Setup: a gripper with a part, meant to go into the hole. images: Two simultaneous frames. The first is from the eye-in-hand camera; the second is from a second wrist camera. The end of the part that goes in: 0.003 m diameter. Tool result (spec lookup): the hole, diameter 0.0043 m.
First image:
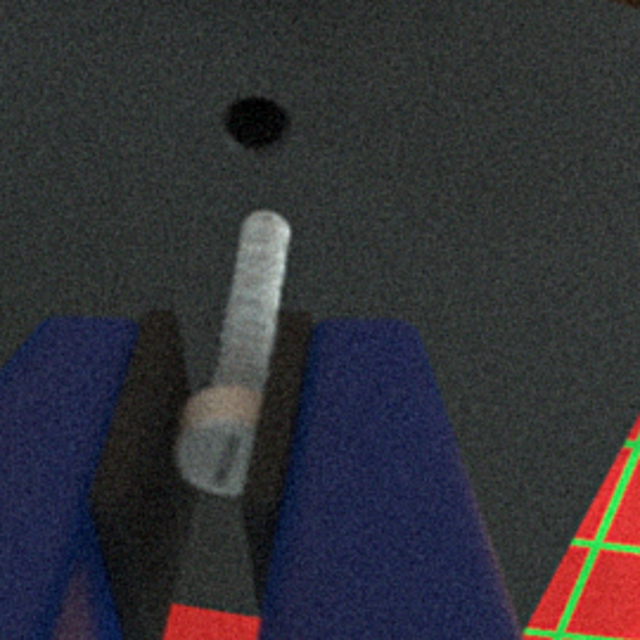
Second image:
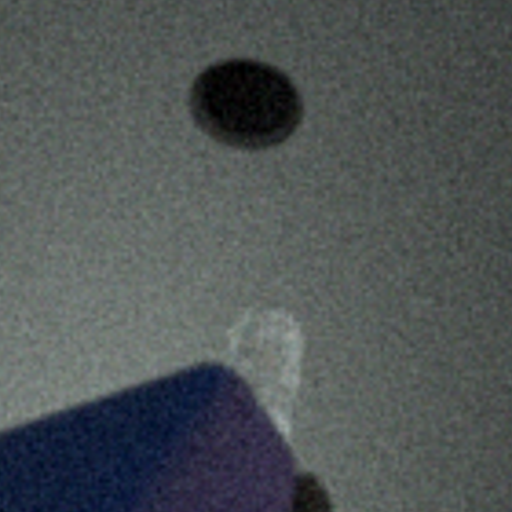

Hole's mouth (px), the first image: [255, 126]
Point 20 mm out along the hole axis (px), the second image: [208, 408]
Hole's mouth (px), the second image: [246, 105]
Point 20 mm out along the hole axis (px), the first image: [247, 296]
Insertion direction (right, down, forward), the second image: [-0.04, -0.73, 0.68]
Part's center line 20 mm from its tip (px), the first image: [230, 440]

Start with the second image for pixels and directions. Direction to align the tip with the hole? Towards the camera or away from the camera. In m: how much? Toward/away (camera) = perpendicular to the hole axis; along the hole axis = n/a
0.000 m
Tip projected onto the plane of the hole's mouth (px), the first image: [271, 105]
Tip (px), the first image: [266, 229]
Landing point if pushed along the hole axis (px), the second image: [291, 113]
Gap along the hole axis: 0.015 m
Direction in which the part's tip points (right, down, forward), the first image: [-0.03, -0.65, 0.76]
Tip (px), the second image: [268, 336]
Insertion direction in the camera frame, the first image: [-0.10, -0.64, 0.76]
